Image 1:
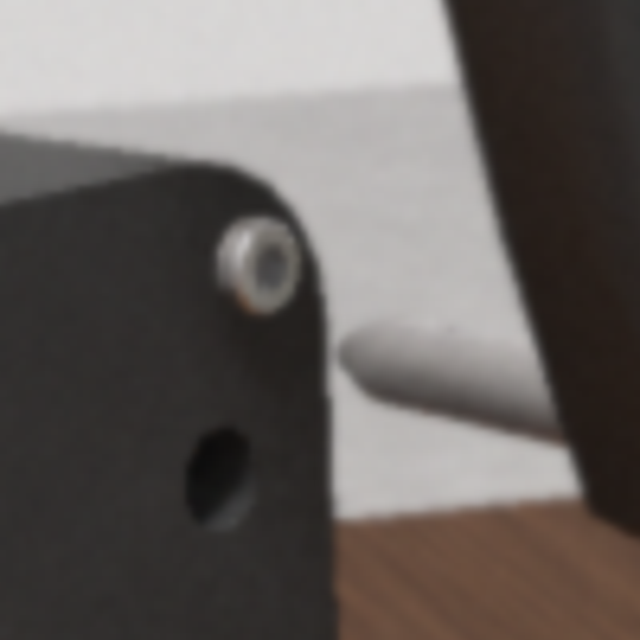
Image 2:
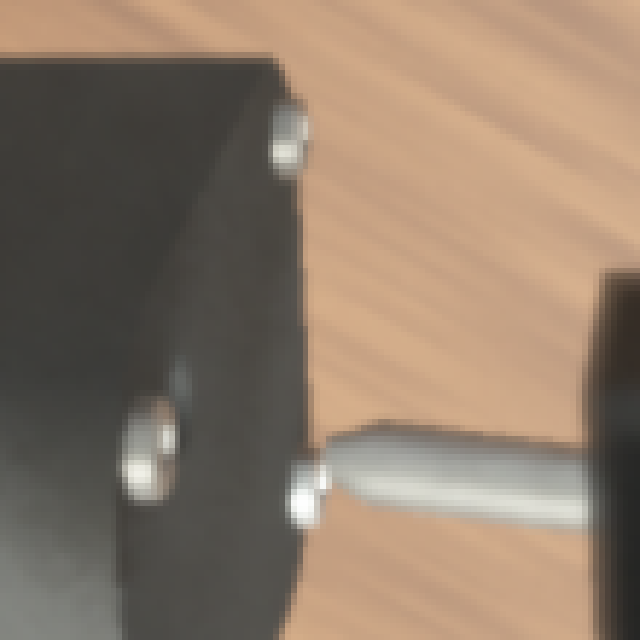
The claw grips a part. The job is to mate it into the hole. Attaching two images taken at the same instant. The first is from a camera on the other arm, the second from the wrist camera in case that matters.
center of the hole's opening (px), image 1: (222, 478)
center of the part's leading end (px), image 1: (352, 351)
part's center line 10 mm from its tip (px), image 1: (495, 384)
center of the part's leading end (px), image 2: (324, 456)
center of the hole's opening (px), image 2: (180, 405)
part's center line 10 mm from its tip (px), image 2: (538, 484)
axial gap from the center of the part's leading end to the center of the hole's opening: 8 mm
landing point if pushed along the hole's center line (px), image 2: (150, 454)
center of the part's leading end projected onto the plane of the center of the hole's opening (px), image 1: (227, 329)
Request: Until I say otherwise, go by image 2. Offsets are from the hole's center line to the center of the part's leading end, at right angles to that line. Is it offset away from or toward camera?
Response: Toward
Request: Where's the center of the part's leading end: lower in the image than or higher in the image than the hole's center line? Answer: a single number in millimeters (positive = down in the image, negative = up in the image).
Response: +2
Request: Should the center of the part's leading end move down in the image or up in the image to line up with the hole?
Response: up
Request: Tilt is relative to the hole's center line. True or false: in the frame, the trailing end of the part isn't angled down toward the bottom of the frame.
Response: False
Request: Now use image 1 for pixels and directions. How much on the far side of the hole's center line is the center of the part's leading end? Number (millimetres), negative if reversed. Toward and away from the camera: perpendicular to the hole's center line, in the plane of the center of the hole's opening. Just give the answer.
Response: -2
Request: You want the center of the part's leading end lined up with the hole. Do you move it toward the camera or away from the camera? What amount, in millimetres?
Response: away, 2 mm
